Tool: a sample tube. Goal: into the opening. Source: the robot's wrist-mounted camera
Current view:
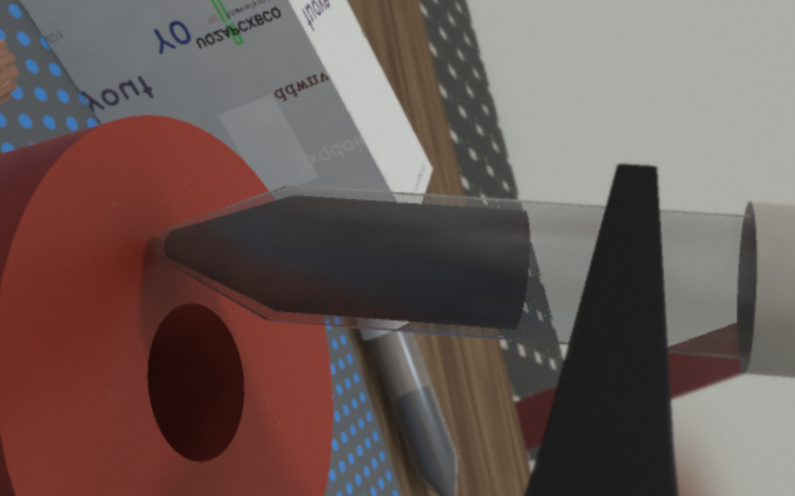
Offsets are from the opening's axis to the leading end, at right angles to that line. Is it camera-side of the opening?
Yes.
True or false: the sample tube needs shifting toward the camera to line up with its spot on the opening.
False
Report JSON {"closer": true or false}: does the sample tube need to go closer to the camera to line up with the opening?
{"closer": false}
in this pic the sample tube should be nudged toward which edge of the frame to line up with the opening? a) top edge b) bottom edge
b
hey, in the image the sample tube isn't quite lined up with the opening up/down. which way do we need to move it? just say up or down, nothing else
down
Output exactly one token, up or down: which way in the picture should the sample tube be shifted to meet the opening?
down
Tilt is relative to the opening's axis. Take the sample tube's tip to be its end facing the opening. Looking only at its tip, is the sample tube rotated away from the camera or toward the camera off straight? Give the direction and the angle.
Toward the camera, 2.1°
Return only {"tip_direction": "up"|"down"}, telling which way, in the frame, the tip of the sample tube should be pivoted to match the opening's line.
{"tip_direction": "down"}
